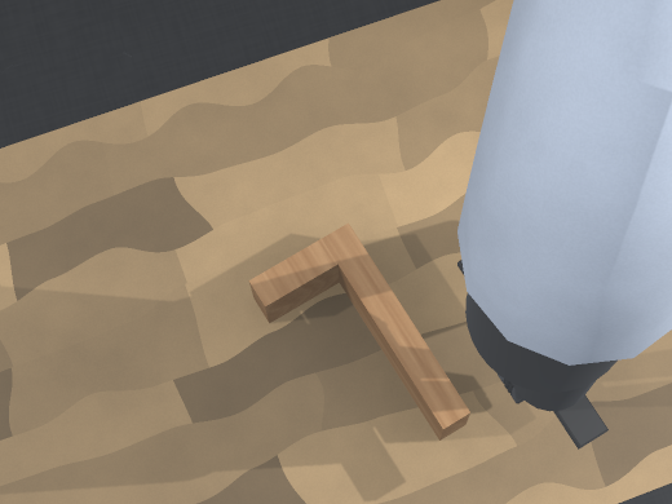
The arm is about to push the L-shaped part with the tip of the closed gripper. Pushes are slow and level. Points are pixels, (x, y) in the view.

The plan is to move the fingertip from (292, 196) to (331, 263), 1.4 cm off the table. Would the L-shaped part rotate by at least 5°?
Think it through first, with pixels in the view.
In the view, it goes mostly down.
The center of mass is at (367, 318).
The push's line passes through the center of mass.
Pushing down, through the center of mass, slides it with almost no turn.
Answer: No.
